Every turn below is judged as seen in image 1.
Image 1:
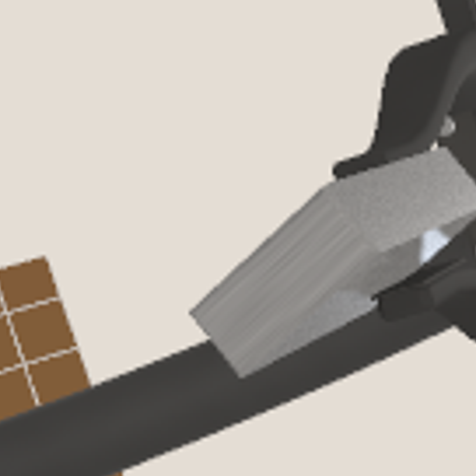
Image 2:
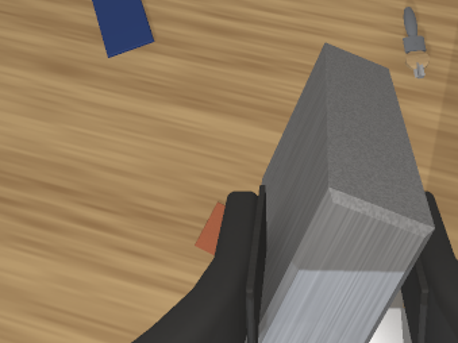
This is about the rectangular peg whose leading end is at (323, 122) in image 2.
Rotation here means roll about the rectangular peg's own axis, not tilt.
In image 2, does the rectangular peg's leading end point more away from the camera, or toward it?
Away
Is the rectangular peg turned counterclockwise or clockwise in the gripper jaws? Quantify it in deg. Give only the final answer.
Counterclockwise, 23 deg
